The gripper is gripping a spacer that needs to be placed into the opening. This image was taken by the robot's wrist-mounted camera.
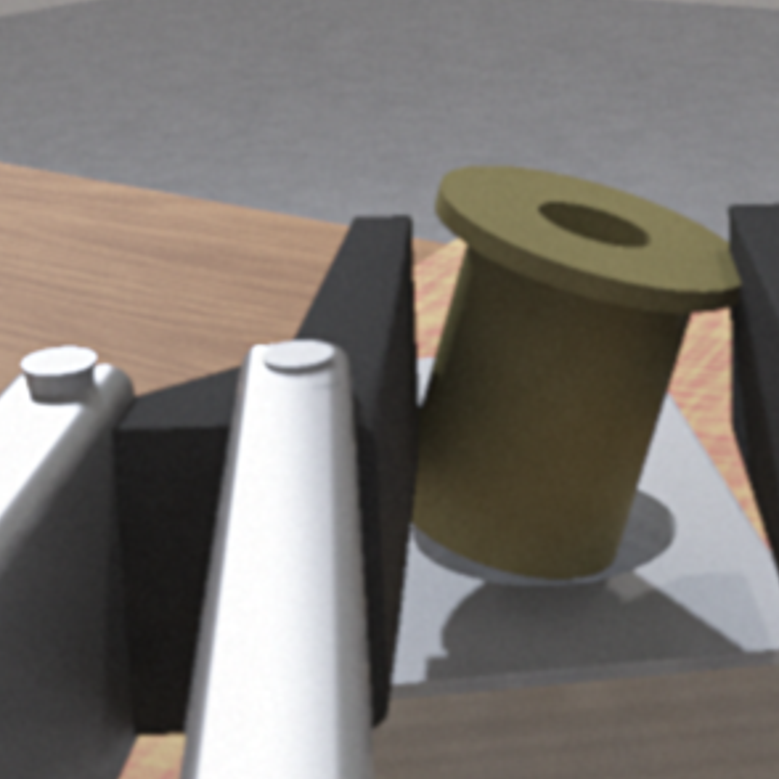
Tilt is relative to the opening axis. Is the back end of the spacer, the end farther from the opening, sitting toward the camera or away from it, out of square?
Toward the camera
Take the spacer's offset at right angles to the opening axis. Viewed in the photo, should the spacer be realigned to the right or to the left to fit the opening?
Right
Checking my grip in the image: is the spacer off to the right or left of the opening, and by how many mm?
Left, 3 mm
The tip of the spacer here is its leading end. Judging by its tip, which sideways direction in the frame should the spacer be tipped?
Right
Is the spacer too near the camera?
Yes
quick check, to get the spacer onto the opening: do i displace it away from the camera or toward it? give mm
away from the camera, 9 mm
